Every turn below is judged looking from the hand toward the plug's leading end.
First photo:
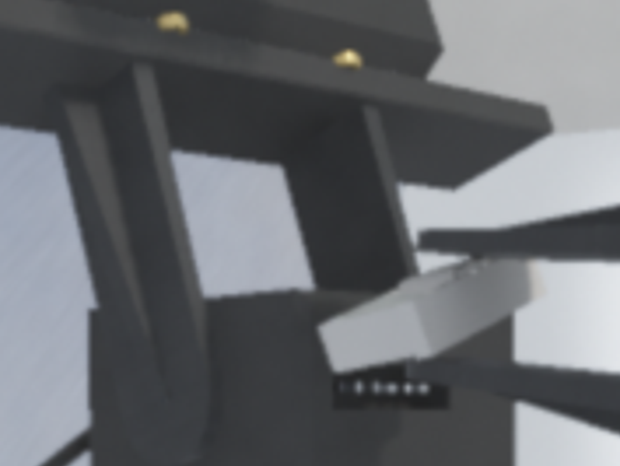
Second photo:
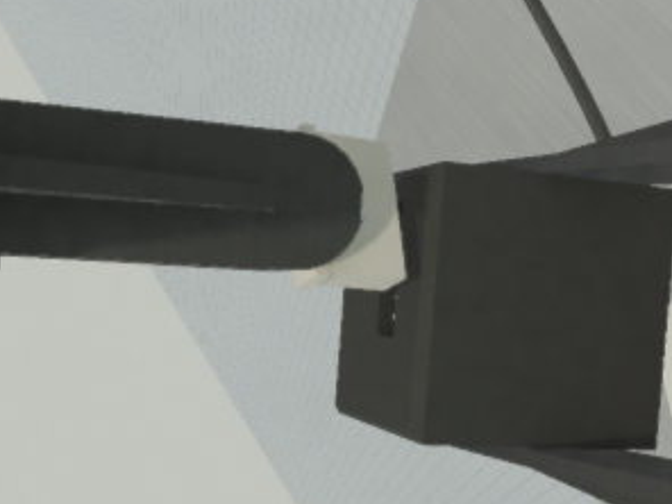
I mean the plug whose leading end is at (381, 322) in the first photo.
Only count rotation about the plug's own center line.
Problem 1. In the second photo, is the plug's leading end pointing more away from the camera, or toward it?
away

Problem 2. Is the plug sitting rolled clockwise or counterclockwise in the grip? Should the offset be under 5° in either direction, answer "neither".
counterclockwise
